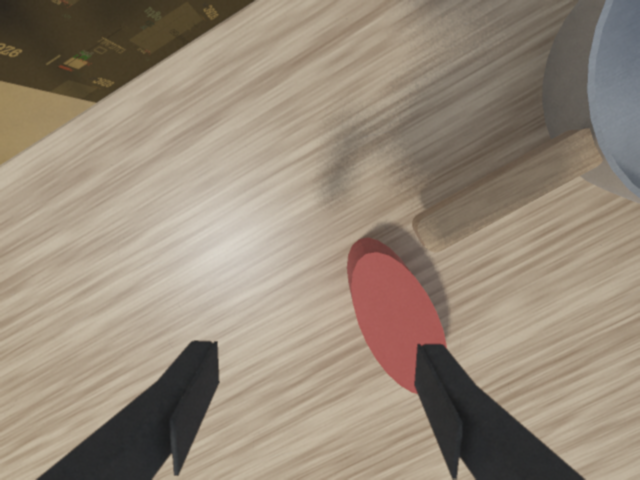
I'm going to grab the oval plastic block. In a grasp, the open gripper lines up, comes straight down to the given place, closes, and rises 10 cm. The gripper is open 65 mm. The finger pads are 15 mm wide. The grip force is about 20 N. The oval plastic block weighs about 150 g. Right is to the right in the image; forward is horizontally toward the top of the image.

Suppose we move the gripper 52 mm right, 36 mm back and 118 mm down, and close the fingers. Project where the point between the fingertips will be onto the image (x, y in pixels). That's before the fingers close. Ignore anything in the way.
(398, 318)

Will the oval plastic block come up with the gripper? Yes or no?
Yes
